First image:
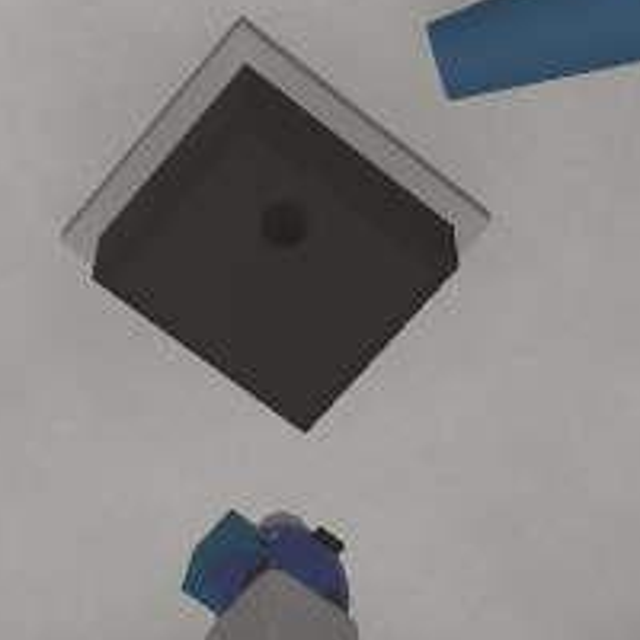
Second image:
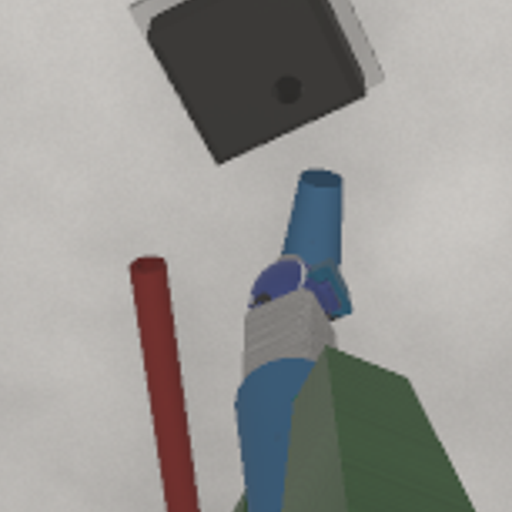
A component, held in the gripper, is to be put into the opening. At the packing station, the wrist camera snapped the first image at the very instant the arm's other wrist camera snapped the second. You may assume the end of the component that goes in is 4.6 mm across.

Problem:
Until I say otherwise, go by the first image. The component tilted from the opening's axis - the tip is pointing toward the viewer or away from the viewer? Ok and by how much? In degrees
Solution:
0°
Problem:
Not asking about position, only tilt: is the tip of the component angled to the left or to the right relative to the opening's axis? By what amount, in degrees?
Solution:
0°
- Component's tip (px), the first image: (281, 534)
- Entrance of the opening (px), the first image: (284, 225)
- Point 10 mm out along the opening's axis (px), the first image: (284, 261)
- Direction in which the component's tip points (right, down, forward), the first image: [-0.03, -0.50, 0.87]
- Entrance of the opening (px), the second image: (287, 90)
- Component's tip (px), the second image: (289, 267)
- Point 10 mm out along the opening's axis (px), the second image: (288, 111)
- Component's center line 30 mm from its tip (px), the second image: (291, 382)
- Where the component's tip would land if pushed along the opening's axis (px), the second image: (288, 89)
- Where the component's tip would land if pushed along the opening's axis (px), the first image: (281, 225)
